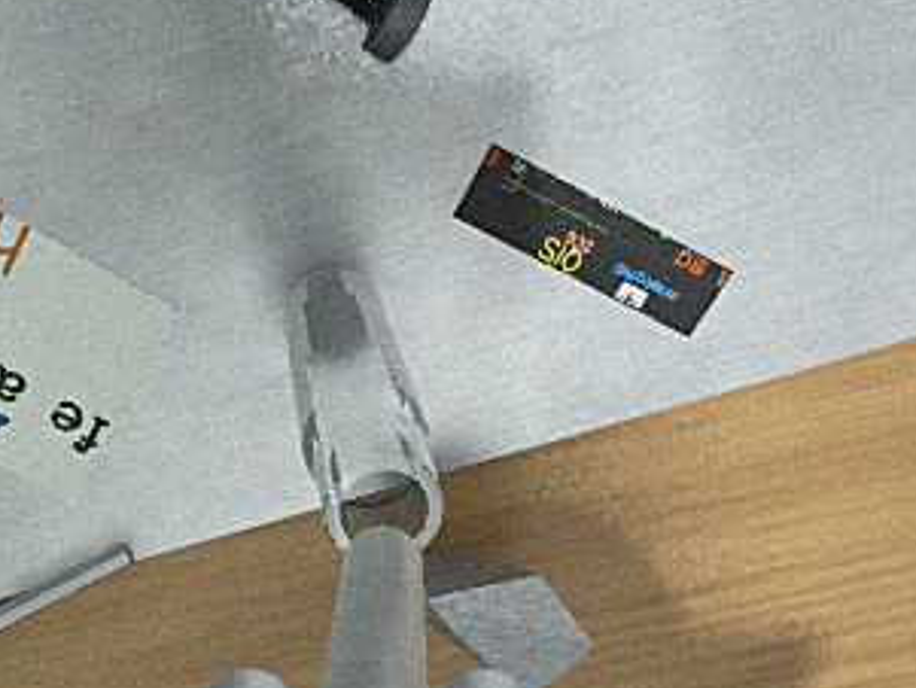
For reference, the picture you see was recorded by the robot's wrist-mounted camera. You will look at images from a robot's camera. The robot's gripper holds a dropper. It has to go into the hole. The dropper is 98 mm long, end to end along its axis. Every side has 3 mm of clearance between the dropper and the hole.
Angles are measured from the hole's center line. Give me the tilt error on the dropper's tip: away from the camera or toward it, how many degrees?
Away from the camera, 13.1°
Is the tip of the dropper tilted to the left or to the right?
The tip is tilted to the right.
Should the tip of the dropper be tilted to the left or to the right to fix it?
The tip should be tilted to the left.
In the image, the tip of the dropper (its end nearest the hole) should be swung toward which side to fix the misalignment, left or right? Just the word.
left
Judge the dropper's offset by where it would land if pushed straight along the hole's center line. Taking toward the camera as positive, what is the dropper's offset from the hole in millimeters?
-0.8 mm
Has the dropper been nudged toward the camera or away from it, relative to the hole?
Away from it
